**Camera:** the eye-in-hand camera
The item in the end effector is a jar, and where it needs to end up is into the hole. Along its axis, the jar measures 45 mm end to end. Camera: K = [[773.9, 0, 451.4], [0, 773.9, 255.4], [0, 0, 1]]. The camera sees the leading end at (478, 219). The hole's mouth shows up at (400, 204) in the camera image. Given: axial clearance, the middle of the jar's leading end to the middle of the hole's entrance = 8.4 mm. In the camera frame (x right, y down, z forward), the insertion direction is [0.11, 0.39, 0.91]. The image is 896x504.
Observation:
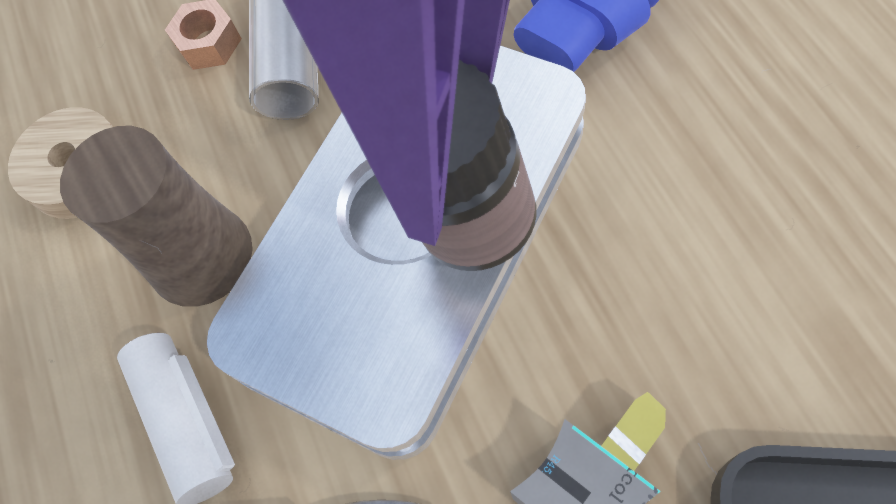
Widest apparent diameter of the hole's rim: 115 px
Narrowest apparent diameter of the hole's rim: 101 px
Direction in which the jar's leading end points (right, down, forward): [0.24, 0.41, 0.88]
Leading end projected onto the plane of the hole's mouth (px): (481, 233)

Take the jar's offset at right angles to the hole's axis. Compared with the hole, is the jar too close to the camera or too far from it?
Too close

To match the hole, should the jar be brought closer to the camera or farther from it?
Farther

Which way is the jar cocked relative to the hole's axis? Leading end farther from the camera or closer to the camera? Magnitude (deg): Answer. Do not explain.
Closer, 4°

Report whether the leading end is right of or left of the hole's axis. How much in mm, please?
Right, 18.3 mm

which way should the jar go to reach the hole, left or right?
left

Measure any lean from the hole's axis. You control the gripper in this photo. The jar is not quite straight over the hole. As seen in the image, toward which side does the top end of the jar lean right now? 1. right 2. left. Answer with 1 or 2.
2

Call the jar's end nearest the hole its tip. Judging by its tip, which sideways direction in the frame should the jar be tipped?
Left
